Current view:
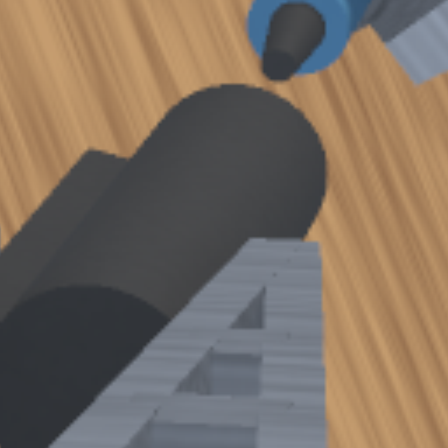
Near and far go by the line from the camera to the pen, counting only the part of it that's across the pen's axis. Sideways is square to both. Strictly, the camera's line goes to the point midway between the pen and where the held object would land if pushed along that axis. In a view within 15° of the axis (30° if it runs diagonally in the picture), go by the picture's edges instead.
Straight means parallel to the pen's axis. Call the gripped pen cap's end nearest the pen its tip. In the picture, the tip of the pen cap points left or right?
right
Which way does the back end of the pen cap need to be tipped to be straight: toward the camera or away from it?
The back end needs to be tipped away from the camera.
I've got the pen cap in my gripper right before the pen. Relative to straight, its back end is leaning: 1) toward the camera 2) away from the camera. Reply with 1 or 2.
1
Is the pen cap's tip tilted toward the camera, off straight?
No.
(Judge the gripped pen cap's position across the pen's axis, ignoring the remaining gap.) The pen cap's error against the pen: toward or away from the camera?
Away
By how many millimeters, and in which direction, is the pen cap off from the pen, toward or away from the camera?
2 mm away from the camera
